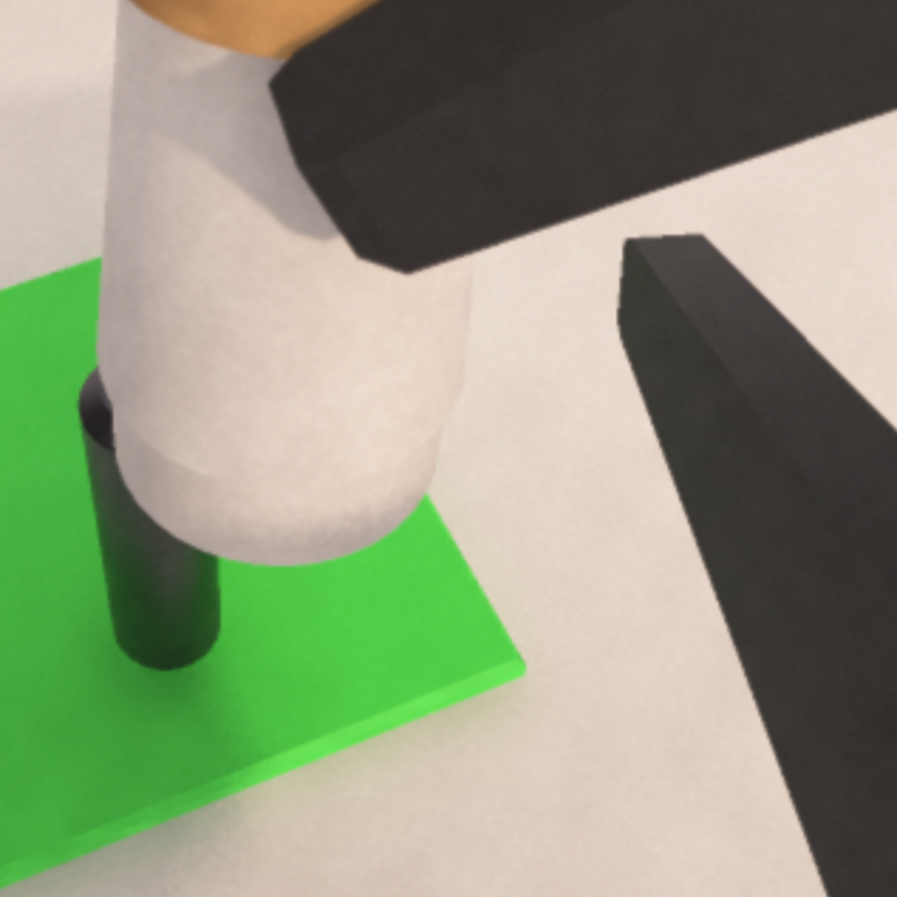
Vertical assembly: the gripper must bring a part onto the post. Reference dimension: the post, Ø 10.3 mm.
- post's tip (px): (143, 387)
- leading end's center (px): (276, 437)
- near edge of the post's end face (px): (144, 423)
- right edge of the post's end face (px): (186, 385)
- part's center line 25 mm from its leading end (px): (296, 114)
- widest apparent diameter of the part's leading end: 322 px
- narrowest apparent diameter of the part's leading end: 245 px
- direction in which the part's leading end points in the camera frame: [-0.02, 0.63, 0.77]
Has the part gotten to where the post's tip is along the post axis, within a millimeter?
no
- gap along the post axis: 18 mm
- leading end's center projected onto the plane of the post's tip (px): (274, 580)
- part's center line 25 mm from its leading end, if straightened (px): (280, 154)
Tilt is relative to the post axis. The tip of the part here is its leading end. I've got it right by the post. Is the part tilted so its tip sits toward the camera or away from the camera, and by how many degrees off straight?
Tip toward the camera, 6.4°
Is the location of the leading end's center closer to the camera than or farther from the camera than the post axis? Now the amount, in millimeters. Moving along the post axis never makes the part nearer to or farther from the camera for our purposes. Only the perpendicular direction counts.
closer, 17 mm
